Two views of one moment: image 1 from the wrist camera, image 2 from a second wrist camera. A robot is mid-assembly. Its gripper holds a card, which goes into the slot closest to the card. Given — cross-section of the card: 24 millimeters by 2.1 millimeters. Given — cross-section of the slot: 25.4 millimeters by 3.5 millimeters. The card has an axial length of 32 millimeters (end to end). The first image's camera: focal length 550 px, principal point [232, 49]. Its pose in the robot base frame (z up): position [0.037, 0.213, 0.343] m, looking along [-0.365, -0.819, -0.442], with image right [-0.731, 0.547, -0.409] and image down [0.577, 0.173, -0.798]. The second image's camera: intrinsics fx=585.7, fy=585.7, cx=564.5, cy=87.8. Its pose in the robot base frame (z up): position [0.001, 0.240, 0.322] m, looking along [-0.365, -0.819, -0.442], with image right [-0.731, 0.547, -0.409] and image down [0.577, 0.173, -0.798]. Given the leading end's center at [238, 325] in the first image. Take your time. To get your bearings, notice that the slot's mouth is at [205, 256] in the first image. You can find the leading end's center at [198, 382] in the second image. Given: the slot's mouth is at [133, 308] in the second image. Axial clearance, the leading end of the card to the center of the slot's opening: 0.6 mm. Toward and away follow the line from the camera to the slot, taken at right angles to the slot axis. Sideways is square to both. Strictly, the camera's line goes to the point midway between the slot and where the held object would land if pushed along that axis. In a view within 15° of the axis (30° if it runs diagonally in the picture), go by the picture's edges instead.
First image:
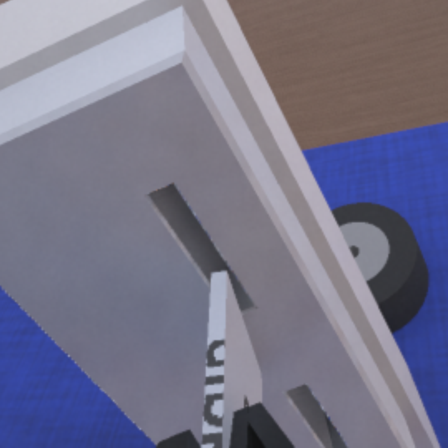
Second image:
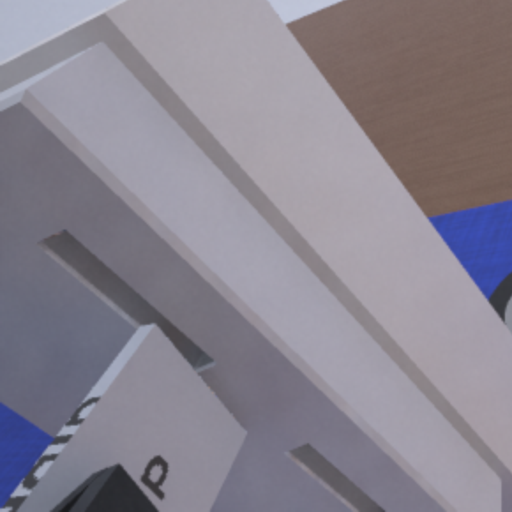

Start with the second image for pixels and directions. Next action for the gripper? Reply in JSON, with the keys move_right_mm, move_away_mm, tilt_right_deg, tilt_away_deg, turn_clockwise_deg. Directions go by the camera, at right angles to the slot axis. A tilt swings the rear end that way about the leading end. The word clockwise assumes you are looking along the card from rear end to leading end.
{"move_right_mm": -11.5, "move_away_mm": -8.4, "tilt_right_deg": 4, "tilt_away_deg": -7, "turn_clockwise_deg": -12}
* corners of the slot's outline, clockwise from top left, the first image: [147, 196], [173, 185], [254, 308], [232, 317]
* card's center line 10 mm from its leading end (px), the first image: [237, 398]
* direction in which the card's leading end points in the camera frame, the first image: [0.01, -0.49, 0.87]
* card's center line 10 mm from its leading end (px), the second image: [151, 459]
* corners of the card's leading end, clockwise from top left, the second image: [141, 324], [156, 322], [247, 432], [234, 433]
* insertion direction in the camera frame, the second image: [-0.10, -0.44, 0.89]
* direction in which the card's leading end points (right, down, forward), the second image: [0.01, -0.49, 0.87]
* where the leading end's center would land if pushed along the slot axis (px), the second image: [200, 378]
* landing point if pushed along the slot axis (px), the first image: [237, 322]
